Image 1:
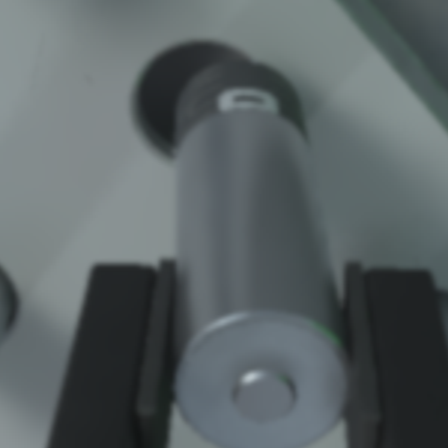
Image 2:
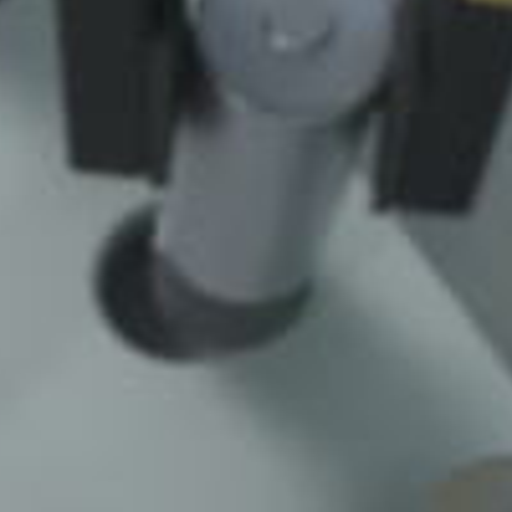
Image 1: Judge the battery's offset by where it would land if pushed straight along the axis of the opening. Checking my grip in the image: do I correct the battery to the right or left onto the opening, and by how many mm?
Left, 4.2 mm
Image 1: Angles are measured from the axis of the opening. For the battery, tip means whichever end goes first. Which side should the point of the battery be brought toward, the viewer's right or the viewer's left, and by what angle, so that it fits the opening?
The viewer's right, 3.6°
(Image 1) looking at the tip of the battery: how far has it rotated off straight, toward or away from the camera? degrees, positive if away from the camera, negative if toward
-1.6°
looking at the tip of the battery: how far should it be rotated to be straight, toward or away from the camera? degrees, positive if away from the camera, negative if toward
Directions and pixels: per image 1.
+1.6°
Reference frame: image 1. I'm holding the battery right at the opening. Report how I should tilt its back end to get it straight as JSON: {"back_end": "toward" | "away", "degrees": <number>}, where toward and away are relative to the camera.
{"back_end": "toward", "degrees": 1.6}
